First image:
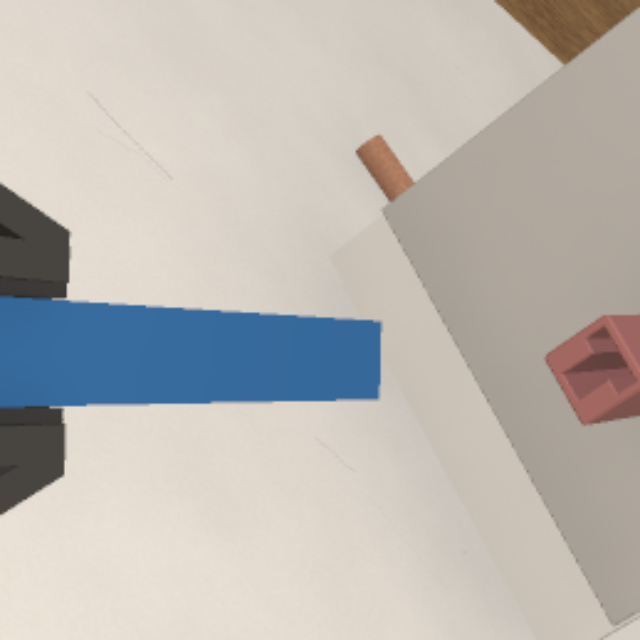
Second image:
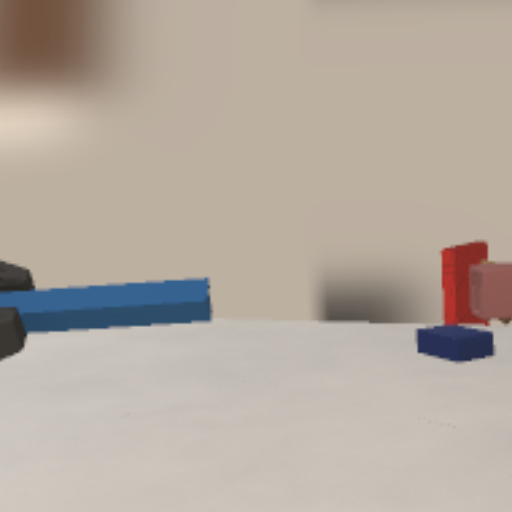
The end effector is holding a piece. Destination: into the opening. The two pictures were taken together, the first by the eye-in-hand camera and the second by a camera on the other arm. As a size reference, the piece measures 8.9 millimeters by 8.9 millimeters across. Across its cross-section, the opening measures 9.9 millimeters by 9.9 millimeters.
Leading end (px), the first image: x=348, y=359
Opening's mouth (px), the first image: x=594, y=370
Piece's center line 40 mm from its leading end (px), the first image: x=87, y=353
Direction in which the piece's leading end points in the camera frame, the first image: [0.48, 0.01, 0.88]
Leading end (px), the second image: x=209, y=303
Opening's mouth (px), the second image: x=476, y=292
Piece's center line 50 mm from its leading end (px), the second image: x=24, y=315
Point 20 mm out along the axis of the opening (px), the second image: x=399, y=297
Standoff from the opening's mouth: 0.068 m
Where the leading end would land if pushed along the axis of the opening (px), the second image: x=472, y=285
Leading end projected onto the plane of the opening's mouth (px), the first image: x=590, y=346

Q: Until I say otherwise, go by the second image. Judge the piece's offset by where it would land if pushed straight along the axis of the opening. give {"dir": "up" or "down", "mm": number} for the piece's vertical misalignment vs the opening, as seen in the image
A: {"dir": "up", "mm": 2}

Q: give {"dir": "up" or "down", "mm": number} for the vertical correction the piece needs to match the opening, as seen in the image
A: {"dir": "down", "mm": 2}

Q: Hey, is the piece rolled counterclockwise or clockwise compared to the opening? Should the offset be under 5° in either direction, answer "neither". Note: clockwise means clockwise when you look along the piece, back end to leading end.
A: Clockwise

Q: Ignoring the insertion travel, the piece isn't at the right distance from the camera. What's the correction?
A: Bring it closer to the camera.

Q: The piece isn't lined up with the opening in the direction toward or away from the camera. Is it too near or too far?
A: Too far

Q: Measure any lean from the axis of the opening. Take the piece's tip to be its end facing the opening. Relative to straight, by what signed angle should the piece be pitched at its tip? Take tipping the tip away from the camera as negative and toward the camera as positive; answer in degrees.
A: -3°
